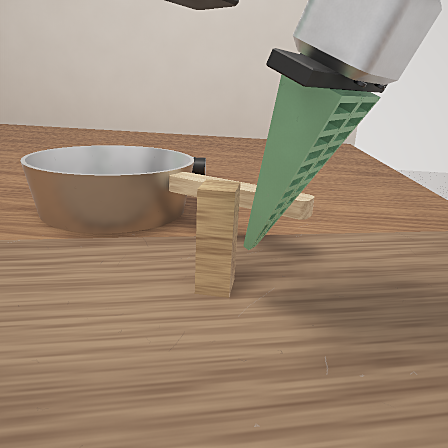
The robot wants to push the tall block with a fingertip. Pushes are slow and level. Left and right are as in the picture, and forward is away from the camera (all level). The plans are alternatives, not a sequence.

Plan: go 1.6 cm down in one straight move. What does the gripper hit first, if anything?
Nothing

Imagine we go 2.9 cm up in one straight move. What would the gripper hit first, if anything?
Nothing

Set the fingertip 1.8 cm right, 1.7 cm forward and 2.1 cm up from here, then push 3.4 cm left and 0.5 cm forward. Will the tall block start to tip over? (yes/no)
yes

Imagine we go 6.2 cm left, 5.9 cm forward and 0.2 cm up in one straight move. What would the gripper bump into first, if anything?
The tall block

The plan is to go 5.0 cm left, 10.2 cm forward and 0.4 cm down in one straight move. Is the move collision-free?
No

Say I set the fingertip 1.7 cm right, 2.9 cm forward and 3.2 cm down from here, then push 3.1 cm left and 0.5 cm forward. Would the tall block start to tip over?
No

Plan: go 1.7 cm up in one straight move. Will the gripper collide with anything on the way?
No

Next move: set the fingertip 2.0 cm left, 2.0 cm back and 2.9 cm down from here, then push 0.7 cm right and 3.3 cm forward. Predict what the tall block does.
It slides, and turns counterclockwise by about 20° (seen from above).
